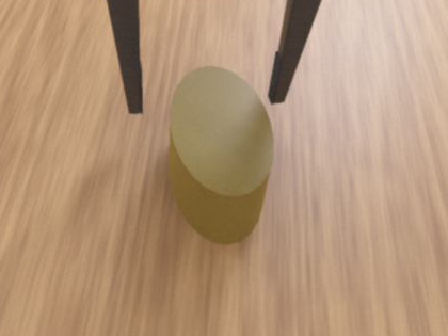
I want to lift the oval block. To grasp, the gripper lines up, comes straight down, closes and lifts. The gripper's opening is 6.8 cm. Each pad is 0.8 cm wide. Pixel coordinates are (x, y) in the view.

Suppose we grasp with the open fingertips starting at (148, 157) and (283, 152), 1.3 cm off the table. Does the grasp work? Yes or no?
Yes
